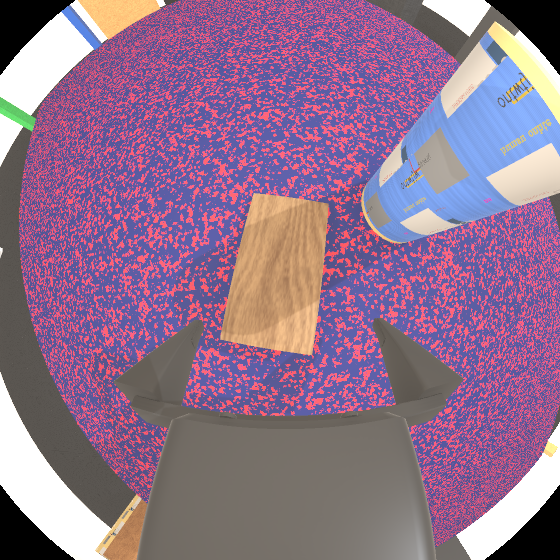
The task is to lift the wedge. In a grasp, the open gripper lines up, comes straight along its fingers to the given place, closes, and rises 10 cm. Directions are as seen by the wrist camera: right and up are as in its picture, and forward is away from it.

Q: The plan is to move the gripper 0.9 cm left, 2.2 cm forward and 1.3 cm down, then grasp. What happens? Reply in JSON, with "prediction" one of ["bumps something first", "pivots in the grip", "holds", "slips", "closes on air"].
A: {"prediction": "slips"}
